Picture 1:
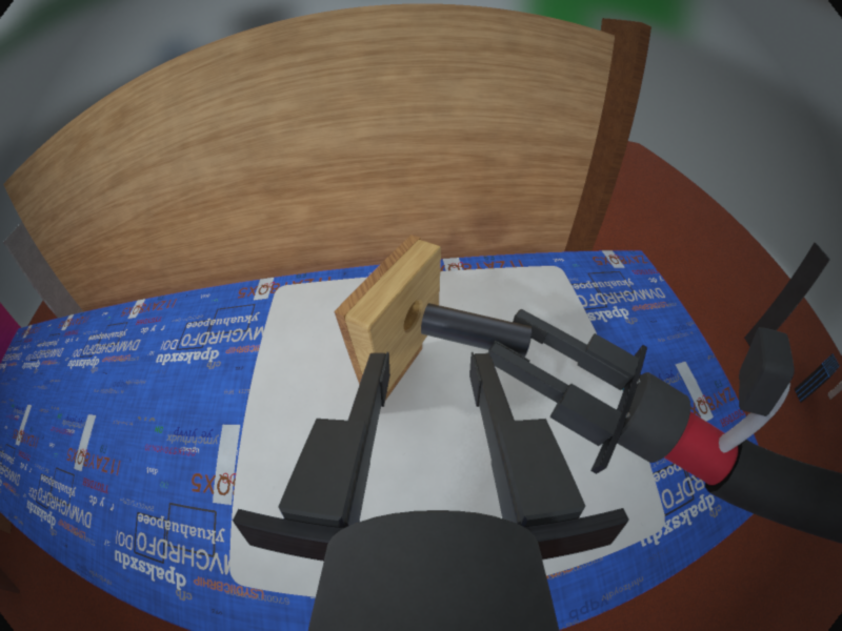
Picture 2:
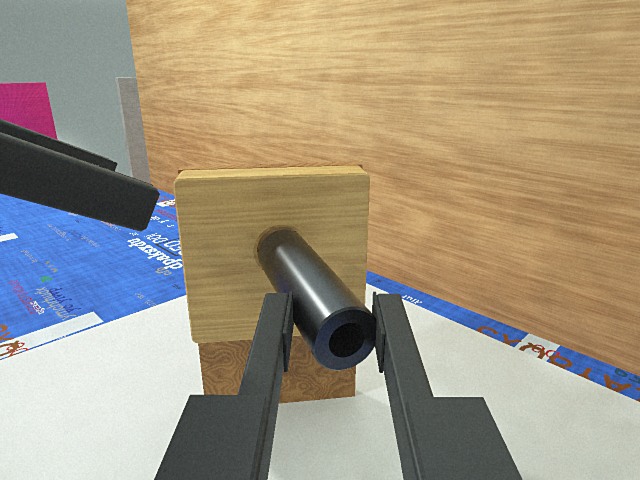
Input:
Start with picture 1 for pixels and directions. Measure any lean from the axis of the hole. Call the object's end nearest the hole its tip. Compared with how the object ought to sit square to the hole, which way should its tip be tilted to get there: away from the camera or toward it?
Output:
Away from the camera
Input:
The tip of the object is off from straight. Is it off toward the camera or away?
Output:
toward
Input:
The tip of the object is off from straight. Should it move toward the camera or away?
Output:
away
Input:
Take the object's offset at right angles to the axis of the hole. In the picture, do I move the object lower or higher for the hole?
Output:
Move it lower in the picture.
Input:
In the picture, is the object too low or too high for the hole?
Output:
It's too high in the picture.
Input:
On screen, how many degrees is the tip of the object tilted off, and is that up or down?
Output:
10°, down
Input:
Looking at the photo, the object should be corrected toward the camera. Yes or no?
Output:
No
